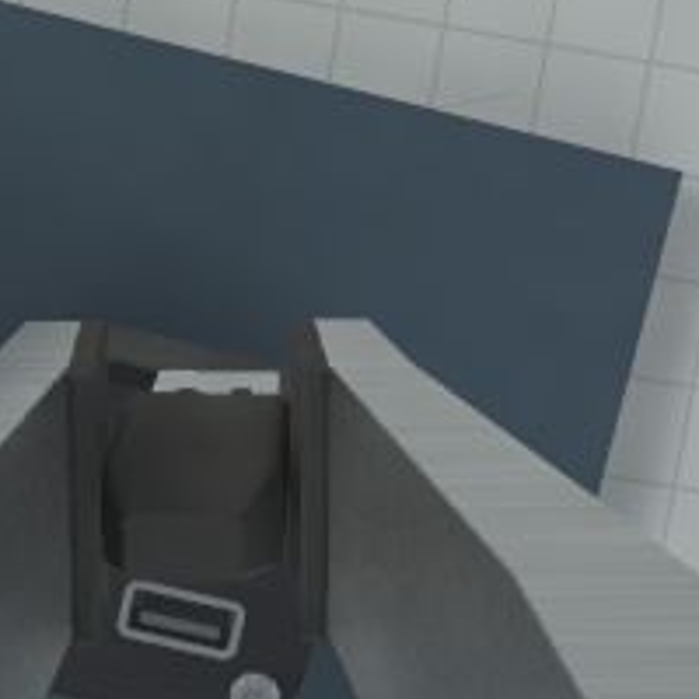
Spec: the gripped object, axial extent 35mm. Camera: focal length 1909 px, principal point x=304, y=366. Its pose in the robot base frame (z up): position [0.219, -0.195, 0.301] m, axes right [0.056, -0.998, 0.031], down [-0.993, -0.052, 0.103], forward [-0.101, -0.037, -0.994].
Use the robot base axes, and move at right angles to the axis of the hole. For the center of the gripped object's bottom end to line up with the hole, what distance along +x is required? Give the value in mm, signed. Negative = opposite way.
-32
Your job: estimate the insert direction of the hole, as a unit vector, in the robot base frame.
[0.00, 0.00, -1.00]
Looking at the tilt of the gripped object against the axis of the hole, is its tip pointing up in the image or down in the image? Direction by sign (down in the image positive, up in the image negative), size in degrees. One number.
-15
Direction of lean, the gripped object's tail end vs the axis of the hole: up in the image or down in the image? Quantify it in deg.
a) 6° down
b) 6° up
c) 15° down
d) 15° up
c
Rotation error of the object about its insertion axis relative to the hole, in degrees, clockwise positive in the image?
-14
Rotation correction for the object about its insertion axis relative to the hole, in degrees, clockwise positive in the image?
+14
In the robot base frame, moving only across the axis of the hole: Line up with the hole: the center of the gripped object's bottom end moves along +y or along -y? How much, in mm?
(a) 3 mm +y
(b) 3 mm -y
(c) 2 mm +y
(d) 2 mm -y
a
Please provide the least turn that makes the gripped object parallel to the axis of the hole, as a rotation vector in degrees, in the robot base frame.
[3, 15, 0]
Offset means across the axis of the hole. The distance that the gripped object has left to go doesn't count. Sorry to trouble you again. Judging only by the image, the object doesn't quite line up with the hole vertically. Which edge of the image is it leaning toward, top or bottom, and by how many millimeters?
Top, 32 mm
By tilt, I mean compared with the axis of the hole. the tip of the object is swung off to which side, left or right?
right
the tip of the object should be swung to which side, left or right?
left
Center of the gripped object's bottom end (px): x=219, y=391
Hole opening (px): x=181, y=619
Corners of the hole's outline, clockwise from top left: x=134, y=587, x=237, y=611, x=227, y=651, x=125, y=628
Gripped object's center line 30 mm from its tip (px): x=189, y=521
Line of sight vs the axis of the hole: 14°
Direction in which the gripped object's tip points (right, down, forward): [0.04, -0.35, 0.94]
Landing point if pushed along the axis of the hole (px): x=223, y=356
